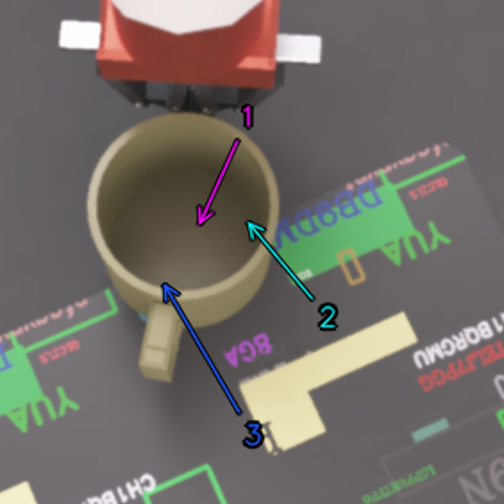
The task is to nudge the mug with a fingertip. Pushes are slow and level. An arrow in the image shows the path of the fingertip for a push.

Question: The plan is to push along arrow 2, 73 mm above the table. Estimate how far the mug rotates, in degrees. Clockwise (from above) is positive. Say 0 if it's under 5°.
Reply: -21
